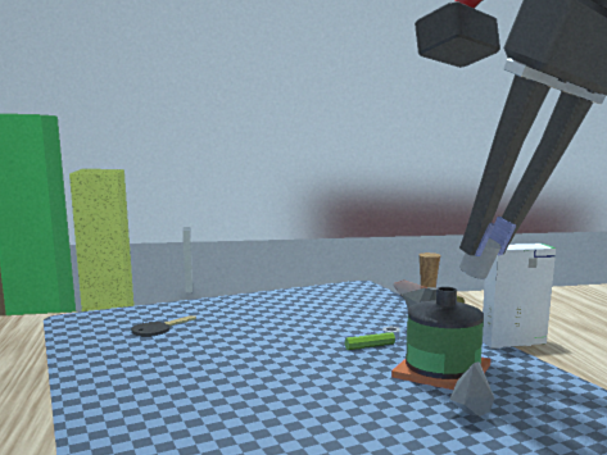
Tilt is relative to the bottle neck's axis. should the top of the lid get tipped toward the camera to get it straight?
no

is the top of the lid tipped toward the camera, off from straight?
yes

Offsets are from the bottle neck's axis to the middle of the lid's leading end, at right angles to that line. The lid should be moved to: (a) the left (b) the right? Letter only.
a

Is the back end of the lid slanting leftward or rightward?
It slants rightward.

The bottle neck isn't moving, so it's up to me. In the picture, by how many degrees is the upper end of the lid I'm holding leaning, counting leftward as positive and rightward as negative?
-19°
